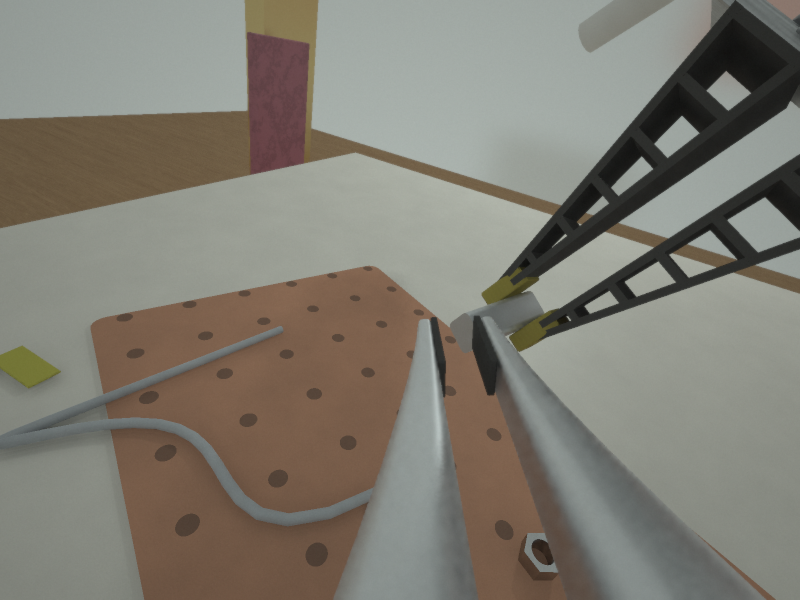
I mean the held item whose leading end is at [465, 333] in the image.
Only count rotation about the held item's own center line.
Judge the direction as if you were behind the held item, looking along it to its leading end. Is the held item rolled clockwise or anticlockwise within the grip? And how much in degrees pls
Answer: 5° anticlockwise
